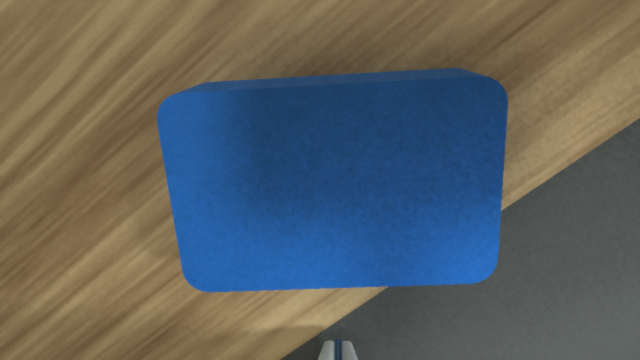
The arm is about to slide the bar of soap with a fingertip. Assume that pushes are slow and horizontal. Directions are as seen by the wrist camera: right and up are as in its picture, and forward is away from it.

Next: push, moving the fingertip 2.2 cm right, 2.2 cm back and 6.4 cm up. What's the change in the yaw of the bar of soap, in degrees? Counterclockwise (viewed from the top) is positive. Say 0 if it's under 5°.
38

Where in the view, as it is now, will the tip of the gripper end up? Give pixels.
(420, 156)
